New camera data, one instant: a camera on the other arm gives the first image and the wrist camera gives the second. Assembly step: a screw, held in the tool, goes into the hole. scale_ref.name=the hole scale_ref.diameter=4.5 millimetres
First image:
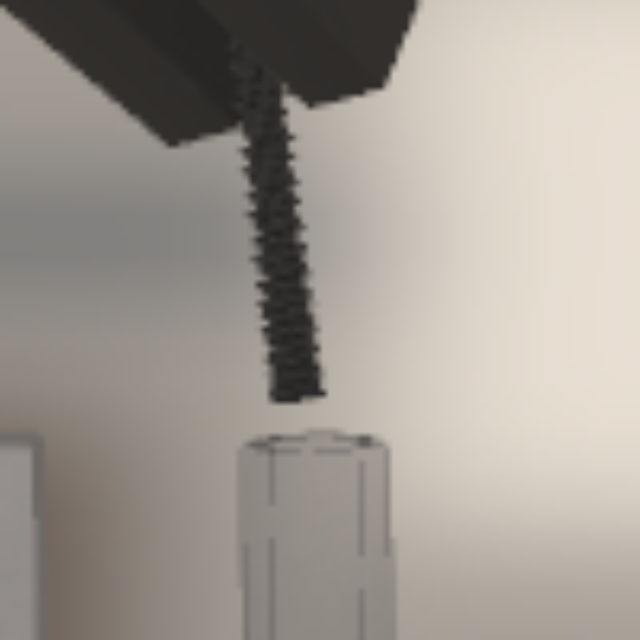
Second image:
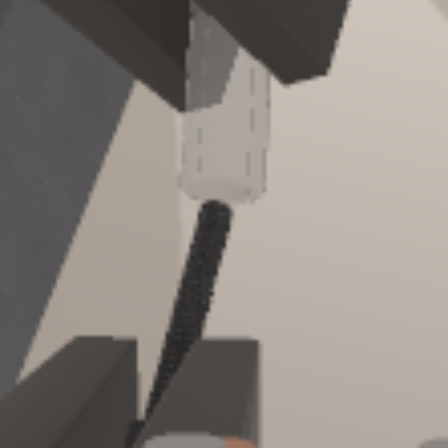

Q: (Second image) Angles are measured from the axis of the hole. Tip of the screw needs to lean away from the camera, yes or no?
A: No

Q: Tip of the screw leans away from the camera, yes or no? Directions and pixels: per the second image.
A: Yes

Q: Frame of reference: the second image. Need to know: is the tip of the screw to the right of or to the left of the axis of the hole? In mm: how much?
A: Left, 0.4 mm

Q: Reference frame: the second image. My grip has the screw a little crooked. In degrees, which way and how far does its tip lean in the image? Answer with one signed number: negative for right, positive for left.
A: -9°

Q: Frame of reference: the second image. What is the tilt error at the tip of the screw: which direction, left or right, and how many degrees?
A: Right, 9°

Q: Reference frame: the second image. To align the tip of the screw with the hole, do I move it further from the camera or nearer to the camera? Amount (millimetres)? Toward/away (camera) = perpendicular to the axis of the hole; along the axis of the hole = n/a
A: Further, 1.2 mm

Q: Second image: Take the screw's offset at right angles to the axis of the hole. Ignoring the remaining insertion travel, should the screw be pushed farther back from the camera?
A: Yes.

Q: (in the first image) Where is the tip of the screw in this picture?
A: [298, 398]

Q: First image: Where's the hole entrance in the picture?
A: [314, 443]

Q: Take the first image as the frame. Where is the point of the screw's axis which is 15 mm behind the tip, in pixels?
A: [261, 97]

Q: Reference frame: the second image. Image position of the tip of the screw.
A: [217, 209]

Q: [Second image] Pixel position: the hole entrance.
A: [222, 191]

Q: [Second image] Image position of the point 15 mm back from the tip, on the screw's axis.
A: [178, 355]

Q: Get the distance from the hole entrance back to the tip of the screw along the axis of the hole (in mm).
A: 2.1 mm

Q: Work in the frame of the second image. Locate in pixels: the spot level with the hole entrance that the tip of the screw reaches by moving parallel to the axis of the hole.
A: [218, 186]

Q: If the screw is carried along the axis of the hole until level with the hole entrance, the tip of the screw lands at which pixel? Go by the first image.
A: [299, 440]
